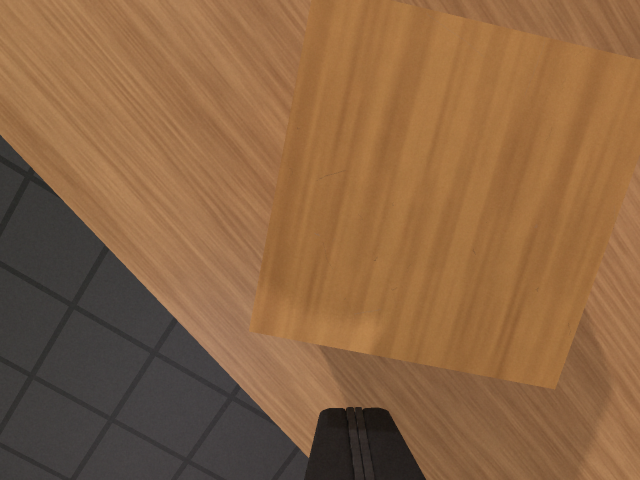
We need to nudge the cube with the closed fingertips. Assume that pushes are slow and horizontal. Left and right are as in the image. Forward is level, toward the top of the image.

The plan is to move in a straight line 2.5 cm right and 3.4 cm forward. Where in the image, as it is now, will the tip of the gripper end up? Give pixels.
[460, 286]

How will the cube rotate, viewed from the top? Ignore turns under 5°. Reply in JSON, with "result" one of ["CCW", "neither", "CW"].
{"result": "CCW"}

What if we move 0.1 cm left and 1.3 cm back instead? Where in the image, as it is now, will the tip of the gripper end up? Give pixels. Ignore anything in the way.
[349, 457]

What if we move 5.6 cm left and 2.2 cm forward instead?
[127, 335]
